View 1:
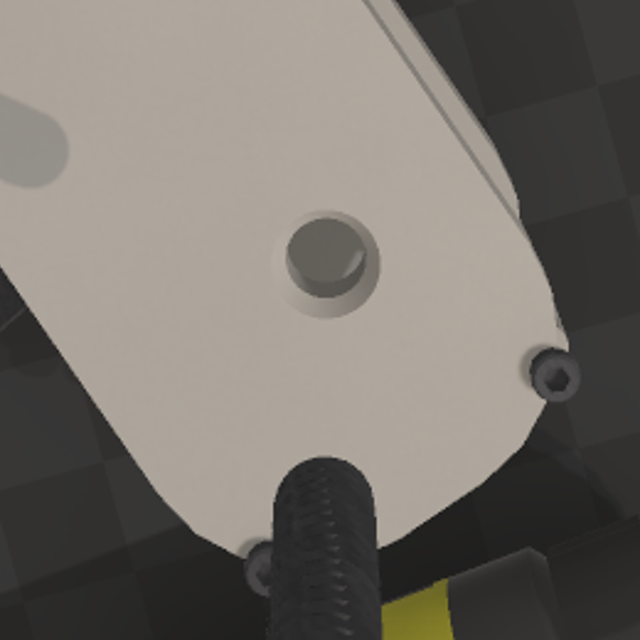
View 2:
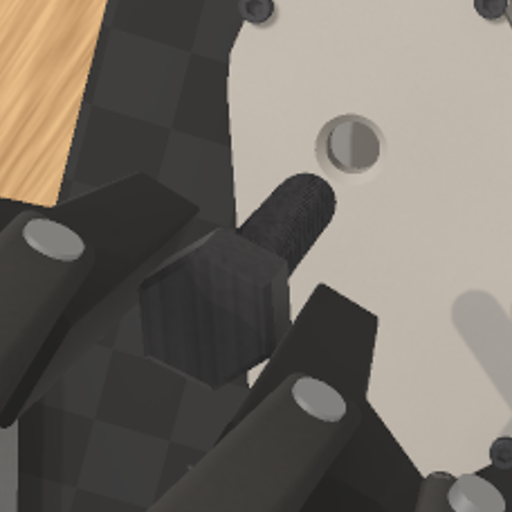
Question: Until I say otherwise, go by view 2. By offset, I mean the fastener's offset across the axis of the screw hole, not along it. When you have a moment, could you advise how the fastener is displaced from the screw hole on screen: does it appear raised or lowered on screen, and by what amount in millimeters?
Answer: Raised, 2 mm
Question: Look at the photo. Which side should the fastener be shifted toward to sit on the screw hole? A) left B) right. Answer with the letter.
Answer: A
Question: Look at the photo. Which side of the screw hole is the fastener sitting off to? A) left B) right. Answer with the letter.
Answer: B
